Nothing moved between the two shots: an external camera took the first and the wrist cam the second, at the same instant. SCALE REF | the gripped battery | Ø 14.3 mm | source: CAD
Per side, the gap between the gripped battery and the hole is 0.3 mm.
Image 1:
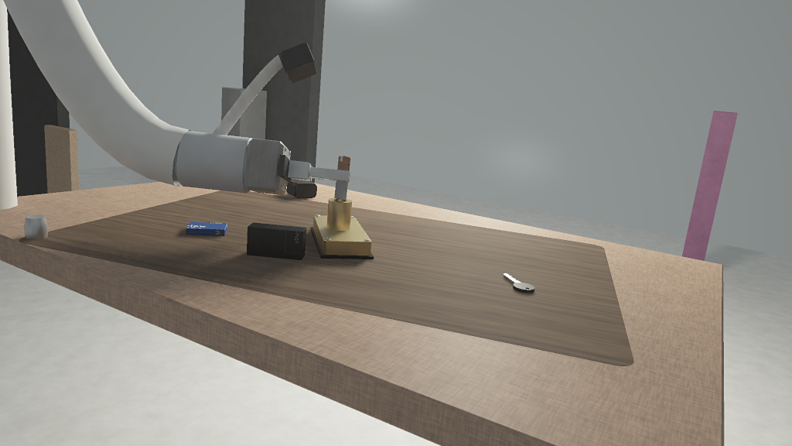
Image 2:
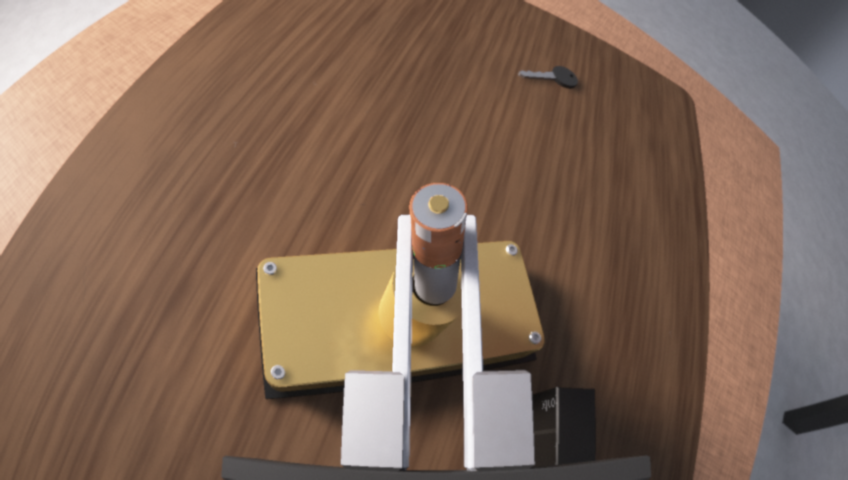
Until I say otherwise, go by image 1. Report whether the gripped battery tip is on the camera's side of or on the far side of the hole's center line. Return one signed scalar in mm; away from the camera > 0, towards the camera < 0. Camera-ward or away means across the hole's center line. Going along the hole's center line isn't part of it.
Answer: -0.9

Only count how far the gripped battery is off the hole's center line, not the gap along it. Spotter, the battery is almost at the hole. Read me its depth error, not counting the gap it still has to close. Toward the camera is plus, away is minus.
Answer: +0.9 mm

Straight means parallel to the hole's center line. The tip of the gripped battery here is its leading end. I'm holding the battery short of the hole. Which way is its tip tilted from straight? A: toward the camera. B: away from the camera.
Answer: A

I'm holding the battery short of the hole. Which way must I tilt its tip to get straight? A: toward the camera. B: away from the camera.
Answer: B

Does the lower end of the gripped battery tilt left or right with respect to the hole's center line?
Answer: Left

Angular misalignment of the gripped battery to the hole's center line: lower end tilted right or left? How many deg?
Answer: 2.0° left

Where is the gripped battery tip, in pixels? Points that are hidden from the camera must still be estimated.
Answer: (340,199)

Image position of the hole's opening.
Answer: (340,200)

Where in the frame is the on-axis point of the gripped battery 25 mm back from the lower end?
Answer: (342,178)

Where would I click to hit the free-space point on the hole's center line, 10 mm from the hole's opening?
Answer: (340,192)

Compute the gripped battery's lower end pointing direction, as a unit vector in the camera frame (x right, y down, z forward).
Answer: [-0.10, 0.99, -0.02]

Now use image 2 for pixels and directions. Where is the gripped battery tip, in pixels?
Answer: (435,284)

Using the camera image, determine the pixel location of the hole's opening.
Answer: (432,285)

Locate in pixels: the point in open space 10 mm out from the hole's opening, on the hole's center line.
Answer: (439,275)

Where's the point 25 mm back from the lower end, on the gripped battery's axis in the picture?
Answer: (437,252)

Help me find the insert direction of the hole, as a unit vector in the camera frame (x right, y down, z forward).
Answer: [-0.23, 0.44, 0.87]

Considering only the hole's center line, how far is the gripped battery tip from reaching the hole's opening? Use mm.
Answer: 1.7 mm

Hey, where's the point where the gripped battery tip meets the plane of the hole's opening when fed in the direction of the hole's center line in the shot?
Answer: (434,286)

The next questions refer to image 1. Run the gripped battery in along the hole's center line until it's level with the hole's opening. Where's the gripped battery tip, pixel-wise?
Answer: (340,200)
